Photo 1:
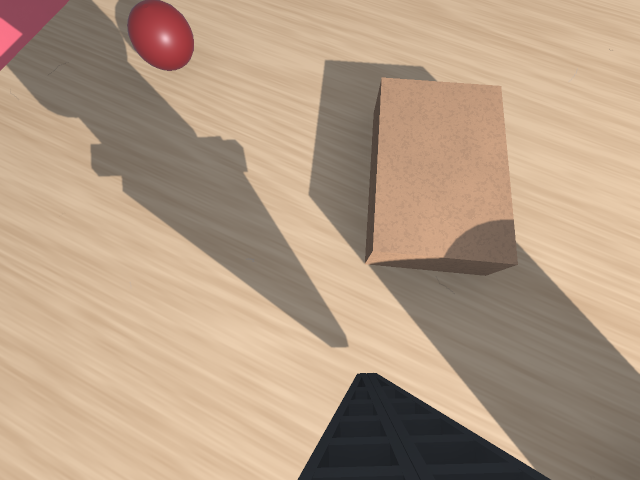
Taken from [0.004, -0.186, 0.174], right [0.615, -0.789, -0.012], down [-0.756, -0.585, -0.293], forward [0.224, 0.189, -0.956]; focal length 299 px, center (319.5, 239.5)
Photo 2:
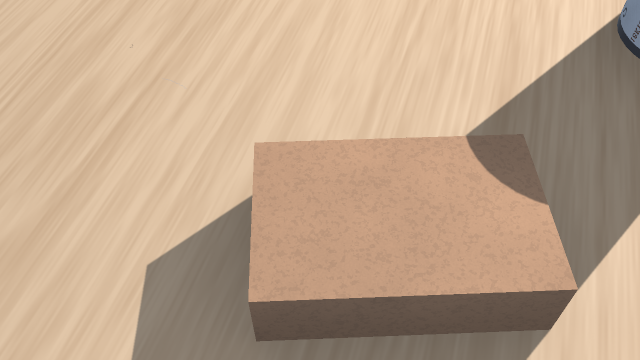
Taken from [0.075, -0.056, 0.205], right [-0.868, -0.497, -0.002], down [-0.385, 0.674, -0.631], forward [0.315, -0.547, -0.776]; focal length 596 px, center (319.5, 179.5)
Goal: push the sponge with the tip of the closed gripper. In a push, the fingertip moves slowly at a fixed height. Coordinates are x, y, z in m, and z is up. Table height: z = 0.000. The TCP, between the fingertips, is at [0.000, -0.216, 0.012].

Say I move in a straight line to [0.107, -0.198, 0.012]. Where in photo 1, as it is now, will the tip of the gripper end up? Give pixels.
[446, 200]

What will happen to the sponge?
It slides, and turns counterclockwise by about 10° (seen from above).
